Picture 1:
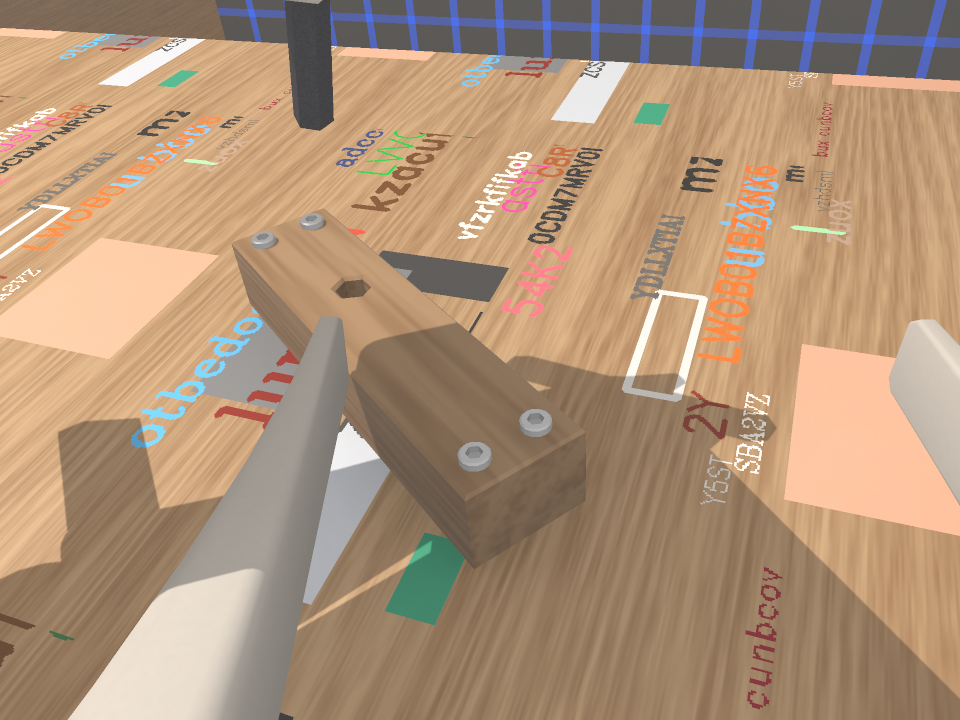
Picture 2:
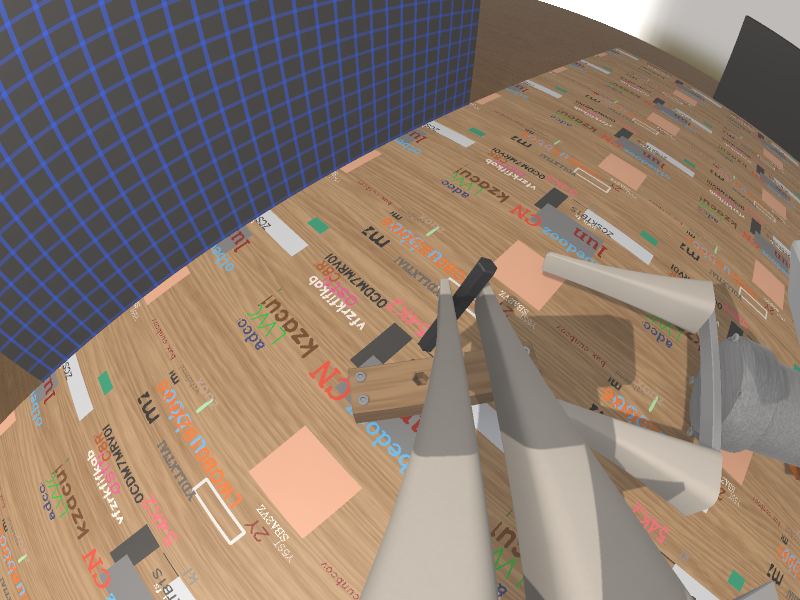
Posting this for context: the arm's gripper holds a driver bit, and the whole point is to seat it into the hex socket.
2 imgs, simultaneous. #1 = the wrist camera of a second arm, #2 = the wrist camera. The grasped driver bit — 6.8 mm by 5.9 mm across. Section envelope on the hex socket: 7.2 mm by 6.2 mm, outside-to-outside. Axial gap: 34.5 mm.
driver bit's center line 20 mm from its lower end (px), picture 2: [447, 317]
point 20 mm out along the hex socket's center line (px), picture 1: [333, 195]
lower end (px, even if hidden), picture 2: [425, 345]
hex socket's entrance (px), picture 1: [352, 286]
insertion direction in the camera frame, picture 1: [0.08, 0.77, 0.64]
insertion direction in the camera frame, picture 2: [0.00, 0.56, 0.83]
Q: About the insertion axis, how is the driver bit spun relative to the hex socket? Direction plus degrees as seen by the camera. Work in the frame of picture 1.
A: CW 9°
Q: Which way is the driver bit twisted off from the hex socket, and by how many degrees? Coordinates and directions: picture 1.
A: Clockwise, 9°
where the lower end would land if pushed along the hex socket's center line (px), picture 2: [421, 379]
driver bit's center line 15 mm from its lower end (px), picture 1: [309, 41]
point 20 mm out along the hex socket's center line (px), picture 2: [423, 359]
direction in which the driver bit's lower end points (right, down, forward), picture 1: [-0.12, 0.56, 0.82]
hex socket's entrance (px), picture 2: [420, 378]
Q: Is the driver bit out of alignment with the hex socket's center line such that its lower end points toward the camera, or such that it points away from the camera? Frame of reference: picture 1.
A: away
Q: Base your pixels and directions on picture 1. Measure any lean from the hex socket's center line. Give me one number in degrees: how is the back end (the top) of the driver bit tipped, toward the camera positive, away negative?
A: +18°
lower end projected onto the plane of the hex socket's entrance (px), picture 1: [349, 287]
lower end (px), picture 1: [313, 119]
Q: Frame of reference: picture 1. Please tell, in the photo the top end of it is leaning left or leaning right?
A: right
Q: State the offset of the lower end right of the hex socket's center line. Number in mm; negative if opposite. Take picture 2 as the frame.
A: 0.2
